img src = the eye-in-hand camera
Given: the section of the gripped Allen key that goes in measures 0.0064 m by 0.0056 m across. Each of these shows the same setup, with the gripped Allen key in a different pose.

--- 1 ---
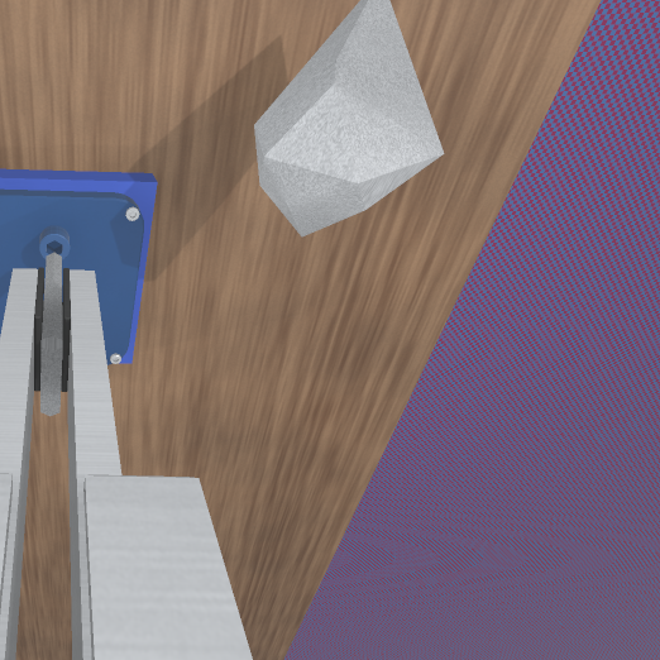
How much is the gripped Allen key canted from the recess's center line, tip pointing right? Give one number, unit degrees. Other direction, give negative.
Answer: 0.0

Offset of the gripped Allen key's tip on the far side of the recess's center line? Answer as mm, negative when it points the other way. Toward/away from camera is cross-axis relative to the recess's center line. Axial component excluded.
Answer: 0

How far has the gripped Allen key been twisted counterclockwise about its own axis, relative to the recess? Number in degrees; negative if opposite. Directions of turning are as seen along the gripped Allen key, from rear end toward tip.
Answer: 0.0

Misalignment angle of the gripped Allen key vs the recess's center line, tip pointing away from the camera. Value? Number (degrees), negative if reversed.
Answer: 0.0
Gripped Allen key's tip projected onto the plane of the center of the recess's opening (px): (54, 248)
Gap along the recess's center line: 10 mm

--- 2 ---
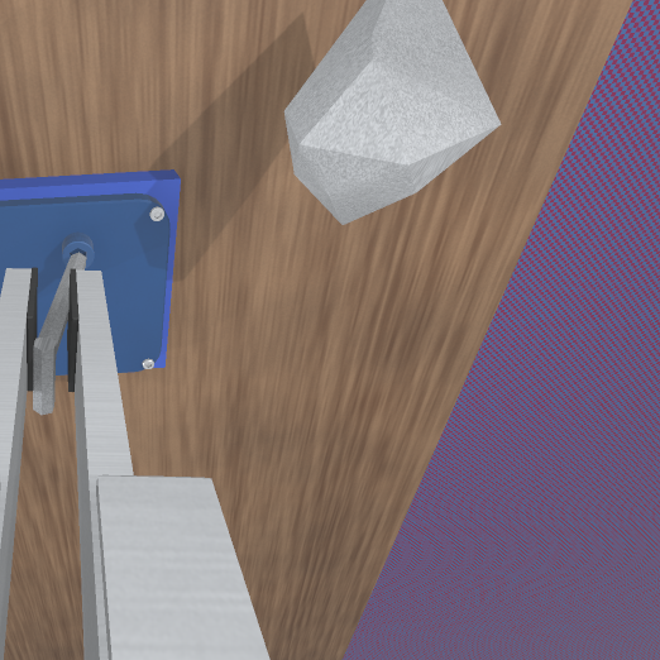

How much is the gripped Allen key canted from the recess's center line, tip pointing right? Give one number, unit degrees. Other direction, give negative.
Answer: 11.1

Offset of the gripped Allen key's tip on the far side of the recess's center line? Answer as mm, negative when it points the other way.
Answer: 0

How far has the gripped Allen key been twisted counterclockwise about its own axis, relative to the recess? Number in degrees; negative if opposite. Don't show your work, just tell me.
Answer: -4.8
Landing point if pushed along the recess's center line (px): (78, 256)
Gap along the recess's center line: 3 mm

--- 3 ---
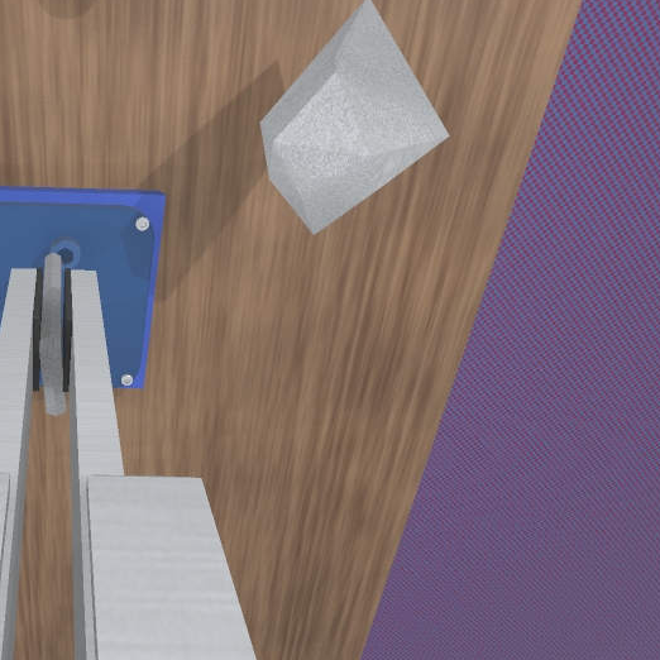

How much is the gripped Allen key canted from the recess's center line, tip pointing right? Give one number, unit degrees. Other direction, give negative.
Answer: -0.5

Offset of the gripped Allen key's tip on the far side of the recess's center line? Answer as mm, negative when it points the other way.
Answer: -1

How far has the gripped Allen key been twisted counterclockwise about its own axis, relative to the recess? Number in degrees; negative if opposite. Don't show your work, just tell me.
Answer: 5.7

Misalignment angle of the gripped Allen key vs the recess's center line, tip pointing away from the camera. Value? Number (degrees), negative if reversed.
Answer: -9.4
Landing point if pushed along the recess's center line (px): (53, 253)
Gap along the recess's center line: 9 mm

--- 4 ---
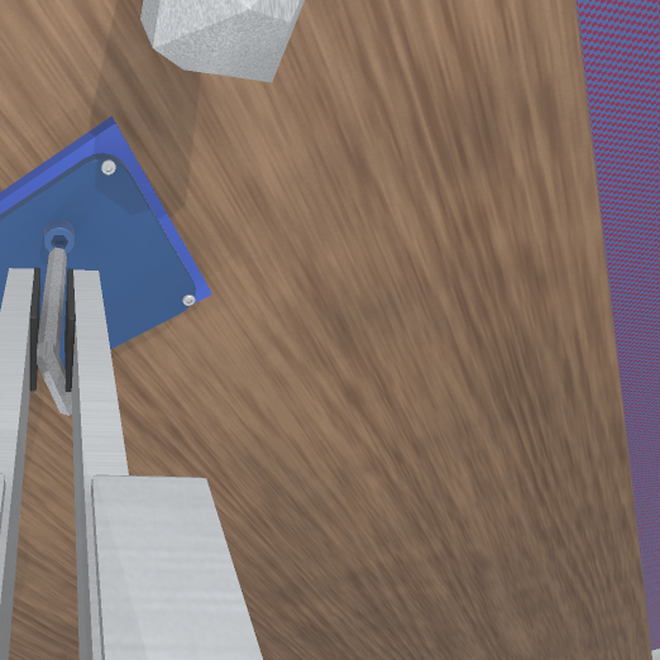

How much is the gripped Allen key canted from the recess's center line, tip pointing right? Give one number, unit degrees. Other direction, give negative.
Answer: 4.0

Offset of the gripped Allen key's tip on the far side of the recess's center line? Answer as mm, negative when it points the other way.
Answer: -1

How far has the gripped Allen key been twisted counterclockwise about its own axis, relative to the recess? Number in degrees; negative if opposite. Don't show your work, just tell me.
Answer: -15.1

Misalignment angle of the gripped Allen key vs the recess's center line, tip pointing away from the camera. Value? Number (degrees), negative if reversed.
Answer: -2.0
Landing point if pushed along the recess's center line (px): (57, 239)
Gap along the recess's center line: 12 mm

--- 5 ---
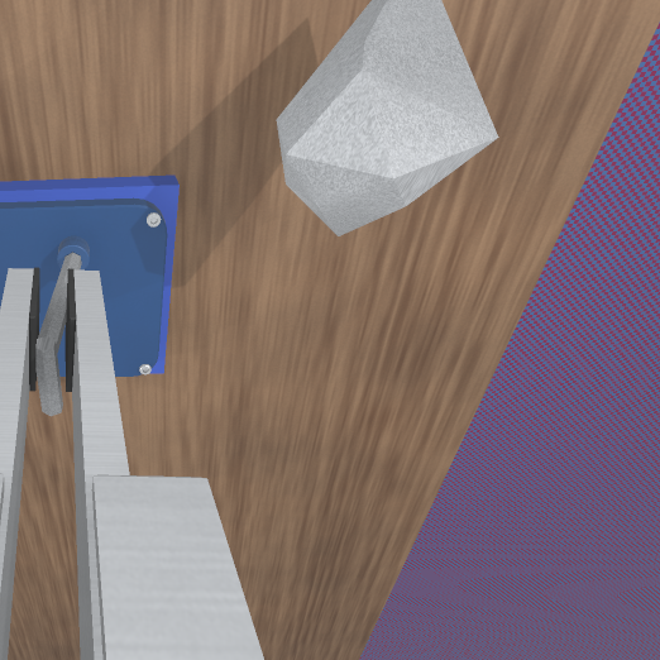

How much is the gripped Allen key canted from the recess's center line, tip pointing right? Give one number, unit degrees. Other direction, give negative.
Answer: 5.2

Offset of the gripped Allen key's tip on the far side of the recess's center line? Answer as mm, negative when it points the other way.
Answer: -1

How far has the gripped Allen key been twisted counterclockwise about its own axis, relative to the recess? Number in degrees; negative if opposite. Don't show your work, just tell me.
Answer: 2.1

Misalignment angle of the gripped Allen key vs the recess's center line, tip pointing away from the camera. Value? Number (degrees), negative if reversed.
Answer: -0.6
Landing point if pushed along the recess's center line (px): (74, 256)
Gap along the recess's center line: 3 mm

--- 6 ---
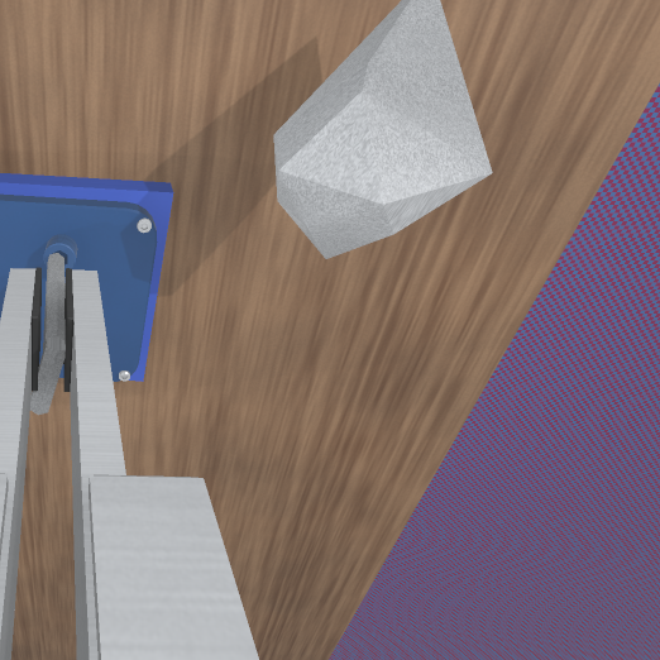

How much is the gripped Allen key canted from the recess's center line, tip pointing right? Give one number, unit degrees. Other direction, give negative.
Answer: -5.8

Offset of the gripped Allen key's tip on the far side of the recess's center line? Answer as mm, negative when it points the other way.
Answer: 1

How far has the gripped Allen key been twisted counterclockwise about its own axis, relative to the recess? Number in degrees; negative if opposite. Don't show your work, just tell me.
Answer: -11.7
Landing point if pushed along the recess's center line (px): (56, 259)
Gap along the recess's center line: 0 mm

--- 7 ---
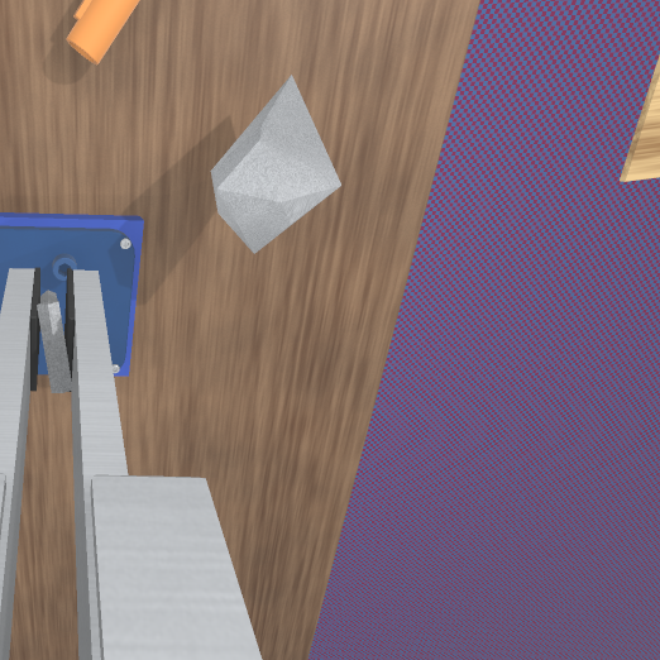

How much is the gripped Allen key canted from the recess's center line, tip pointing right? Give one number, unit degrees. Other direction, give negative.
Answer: -1.2

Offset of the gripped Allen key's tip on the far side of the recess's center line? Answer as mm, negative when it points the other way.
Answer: -6

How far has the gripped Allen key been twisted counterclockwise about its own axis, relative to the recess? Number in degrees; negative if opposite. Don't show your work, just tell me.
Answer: 10.5

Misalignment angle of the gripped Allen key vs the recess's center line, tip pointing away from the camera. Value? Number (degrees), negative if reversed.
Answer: 16.1
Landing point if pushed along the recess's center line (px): (50, 258)
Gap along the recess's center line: 54 mm
